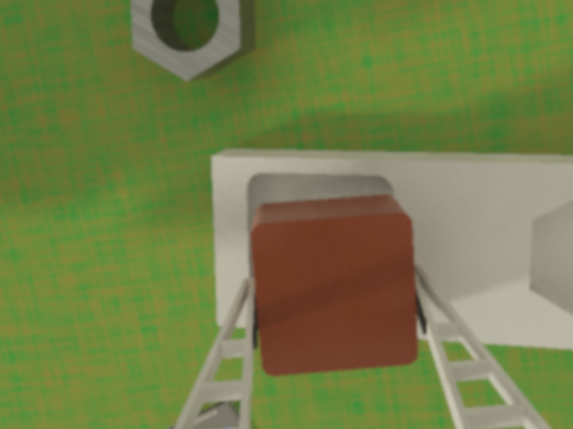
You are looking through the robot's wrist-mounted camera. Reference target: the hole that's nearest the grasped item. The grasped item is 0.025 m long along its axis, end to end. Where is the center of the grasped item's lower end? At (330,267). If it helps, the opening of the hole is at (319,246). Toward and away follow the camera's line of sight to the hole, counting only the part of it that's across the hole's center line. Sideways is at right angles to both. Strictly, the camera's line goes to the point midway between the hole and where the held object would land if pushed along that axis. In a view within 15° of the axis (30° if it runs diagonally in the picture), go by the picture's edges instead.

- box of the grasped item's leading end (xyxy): [254, 193, 403, 339]
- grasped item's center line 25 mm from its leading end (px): (336,295)
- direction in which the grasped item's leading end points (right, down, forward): [-0.04, -0.14, 0.99]
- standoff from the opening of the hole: 11.9 mm
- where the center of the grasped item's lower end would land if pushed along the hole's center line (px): (335,255)
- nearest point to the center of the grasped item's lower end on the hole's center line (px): (313,256)

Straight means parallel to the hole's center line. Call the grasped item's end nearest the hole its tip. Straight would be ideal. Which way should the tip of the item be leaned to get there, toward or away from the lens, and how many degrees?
Toward the lens, 5.8°

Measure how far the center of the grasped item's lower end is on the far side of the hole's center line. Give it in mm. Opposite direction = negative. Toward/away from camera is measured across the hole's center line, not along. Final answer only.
0.7

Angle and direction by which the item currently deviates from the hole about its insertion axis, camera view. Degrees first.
3.4° counterclockwise

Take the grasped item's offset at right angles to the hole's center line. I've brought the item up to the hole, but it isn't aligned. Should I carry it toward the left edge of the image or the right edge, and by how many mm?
The left edge, 6.6 mm

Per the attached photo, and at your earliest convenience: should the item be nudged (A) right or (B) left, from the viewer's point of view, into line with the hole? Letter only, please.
B

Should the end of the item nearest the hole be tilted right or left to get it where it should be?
right

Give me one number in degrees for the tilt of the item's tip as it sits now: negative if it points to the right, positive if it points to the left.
+10.4°
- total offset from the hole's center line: 6.6 mm
